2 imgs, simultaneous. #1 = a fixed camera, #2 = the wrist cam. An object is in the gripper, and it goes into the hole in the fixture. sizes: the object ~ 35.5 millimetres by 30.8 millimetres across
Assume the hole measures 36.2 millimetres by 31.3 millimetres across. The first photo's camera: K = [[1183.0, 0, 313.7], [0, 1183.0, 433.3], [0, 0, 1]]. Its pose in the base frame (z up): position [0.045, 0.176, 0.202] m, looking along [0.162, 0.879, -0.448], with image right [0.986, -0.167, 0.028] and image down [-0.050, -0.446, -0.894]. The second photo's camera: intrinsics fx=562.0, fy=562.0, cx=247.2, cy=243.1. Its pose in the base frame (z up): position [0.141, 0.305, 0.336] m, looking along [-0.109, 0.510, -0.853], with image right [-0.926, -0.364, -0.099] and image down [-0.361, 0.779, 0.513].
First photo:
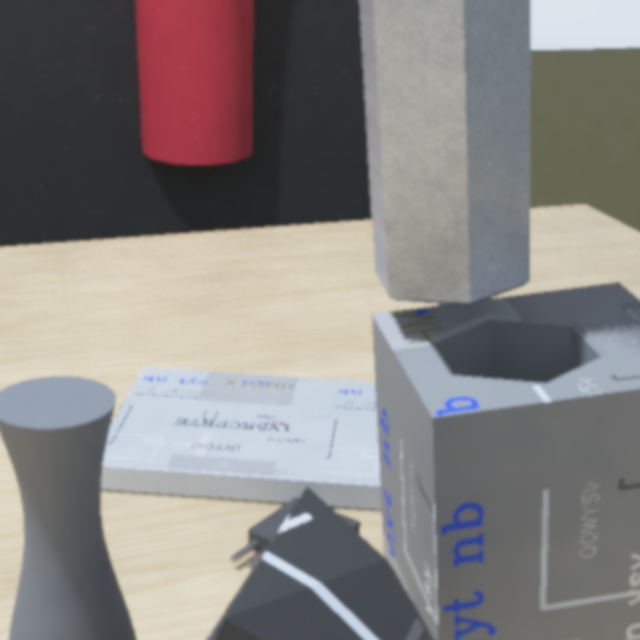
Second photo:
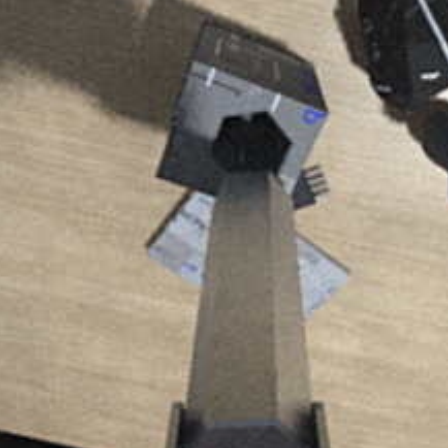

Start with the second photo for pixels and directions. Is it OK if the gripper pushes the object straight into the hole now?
No. Turn the object 3° anticlockwise, as seen from its tail end. Shift the object 1 mm to the left and 21 mm nearer to the camera. Then slide it straight in.

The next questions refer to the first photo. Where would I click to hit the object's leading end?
[450, 281]

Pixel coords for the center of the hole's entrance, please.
[514, 346]

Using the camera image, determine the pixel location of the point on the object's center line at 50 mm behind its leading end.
[444, 46]

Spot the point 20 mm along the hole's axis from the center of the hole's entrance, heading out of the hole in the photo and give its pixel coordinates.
[515, 255]

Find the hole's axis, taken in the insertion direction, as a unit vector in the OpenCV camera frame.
[0.07, 0.88, 0.46]

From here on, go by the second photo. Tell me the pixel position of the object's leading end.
[252, 201]

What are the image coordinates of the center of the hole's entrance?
[250, 149]

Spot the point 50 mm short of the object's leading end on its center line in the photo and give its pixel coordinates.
[250, 271]

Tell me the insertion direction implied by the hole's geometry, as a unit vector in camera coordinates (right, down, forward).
[0.01, -0.55, 0.84]

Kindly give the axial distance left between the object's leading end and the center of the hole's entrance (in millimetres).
9 mm

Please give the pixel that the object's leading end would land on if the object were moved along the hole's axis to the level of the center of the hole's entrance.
[252, 192]

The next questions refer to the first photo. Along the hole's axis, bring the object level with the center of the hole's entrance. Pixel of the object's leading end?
[451, 318]

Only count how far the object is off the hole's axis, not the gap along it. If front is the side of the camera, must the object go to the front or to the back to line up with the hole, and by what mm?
To the front, 16 mm.

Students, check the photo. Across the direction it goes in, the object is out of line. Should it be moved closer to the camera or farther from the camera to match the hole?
Closer

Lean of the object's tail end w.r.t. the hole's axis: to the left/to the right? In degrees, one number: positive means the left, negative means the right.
+1
